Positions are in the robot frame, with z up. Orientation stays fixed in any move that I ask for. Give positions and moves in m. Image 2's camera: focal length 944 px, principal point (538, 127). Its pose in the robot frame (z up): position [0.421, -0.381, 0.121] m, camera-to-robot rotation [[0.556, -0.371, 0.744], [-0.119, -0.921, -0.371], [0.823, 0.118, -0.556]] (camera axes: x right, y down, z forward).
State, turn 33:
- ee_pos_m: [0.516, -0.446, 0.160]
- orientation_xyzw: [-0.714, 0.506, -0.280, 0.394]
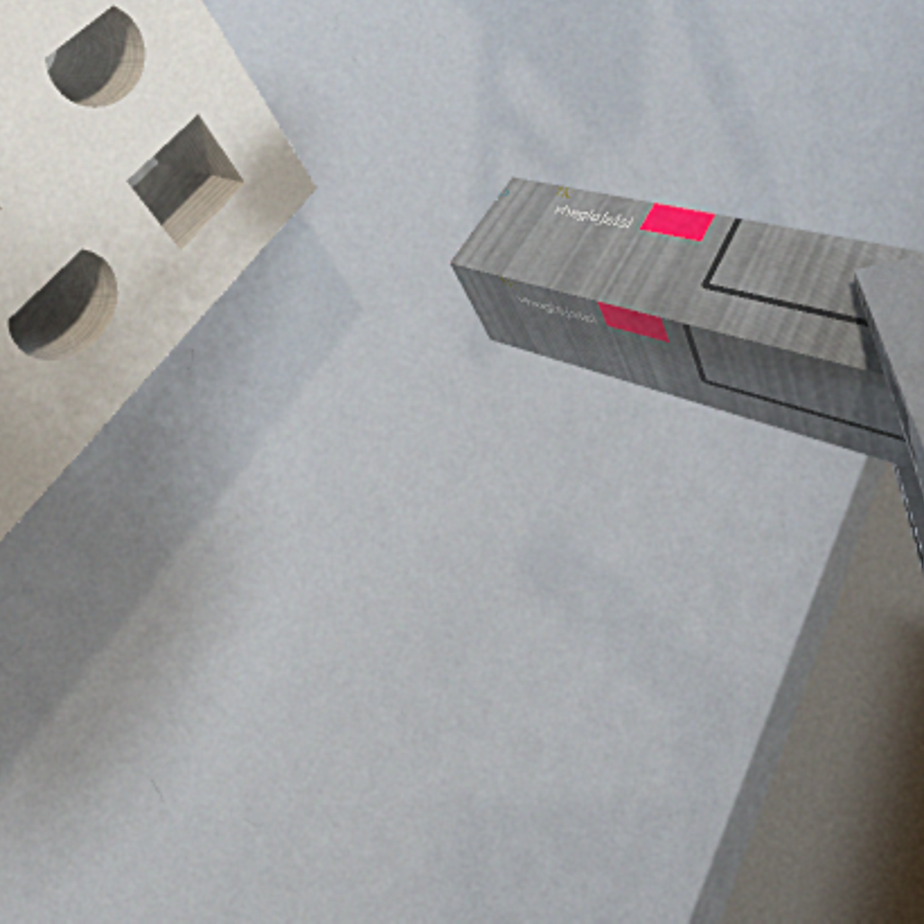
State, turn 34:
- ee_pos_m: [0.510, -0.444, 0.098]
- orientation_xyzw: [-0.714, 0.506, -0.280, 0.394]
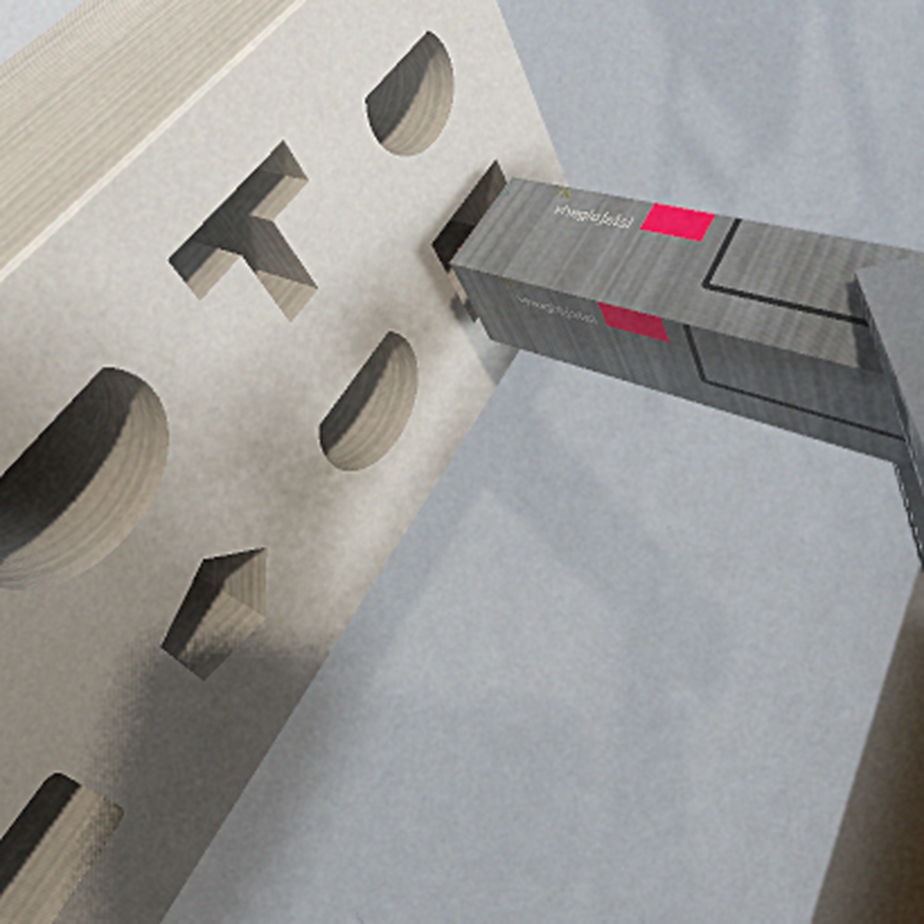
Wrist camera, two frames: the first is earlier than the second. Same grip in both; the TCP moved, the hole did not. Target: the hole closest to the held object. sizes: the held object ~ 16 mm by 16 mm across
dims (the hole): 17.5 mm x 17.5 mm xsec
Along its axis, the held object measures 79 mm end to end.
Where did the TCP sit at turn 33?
[0.516, -0.446, 0.160]
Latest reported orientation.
[-0.714, 0.506, -0.280, 0.394]
